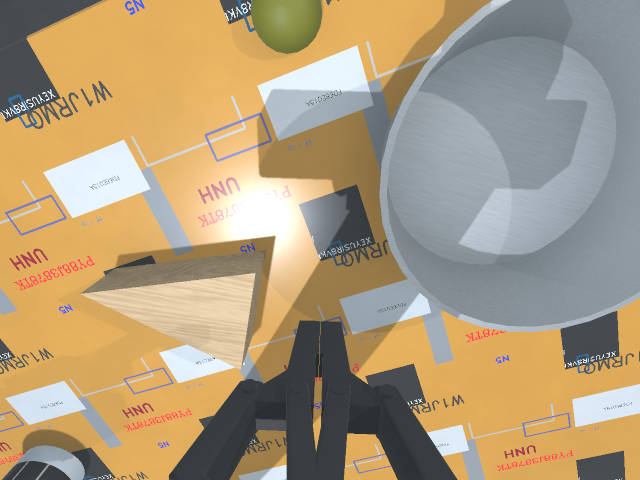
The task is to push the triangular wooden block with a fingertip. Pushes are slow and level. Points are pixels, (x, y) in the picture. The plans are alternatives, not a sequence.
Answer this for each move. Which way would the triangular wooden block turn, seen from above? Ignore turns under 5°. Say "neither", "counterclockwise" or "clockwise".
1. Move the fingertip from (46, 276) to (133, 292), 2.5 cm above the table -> neither
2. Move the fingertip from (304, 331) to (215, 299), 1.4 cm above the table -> neither
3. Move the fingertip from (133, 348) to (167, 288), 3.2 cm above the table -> clockwise
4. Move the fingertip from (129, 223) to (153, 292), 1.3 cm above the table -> counterclockwise
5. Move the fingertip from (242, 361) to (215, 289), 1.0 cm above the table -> counterclockwise
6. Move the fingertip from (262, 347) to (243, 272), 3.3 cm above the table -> counterclockwise
